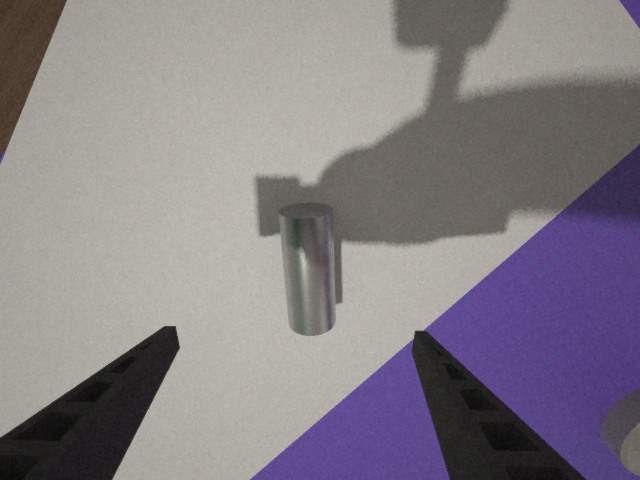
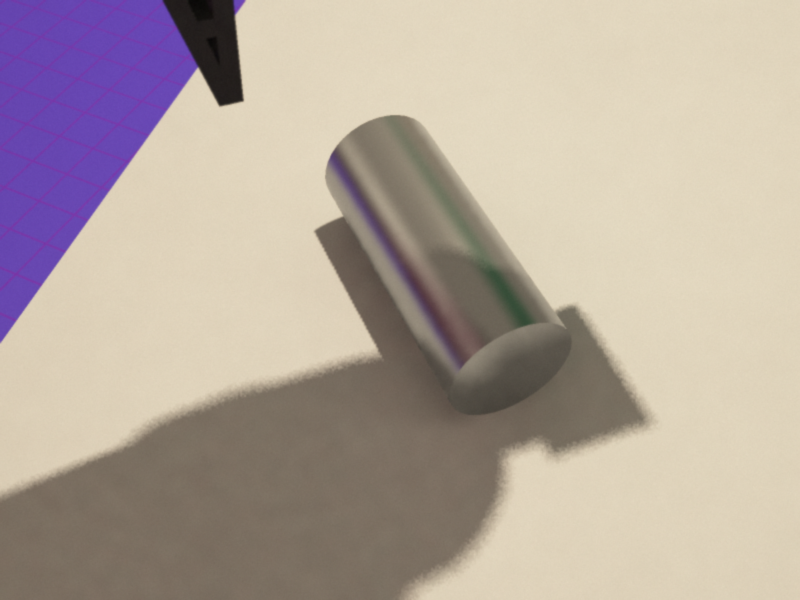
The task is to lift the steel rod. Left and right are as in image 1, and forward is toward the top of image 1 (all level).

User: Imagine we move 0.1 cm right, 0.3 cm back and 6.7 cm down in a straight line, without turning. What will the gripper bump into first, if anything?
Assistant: Nothing
